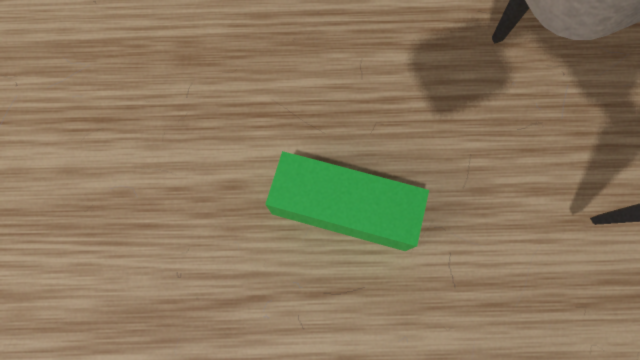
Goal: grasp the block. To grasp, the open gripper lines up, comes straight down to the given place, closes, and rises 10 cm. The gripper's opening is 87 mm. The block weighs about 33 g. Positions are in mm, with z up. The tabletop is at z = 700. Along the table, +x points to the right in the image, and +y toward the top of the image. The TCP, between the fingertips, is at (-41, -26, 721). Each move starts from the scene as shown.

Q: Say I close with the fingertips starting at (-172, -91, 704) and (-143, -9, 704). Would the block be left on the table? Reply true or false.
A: false

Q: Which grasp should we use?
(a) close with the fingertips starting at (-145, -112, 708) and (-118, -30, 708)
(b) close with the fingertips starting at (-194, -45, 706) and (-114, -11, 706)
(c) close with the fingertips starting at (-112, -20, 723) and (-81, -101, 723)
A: (a)

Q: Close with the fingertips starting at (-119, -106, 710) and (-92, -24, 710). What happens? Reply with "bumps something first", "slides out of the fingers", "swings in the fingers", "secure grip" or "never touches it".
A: secure grip

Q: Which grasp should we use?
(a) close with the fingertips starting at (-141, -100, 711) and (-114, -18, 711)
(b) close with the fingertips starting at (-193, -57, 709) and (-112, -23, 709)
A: (a)

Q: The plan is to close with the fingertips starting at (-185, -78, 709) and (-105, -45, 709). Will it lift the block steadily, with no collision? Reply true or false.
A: true

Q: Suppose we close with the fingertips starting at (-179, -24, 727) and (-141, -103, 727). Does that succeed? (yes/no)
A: no
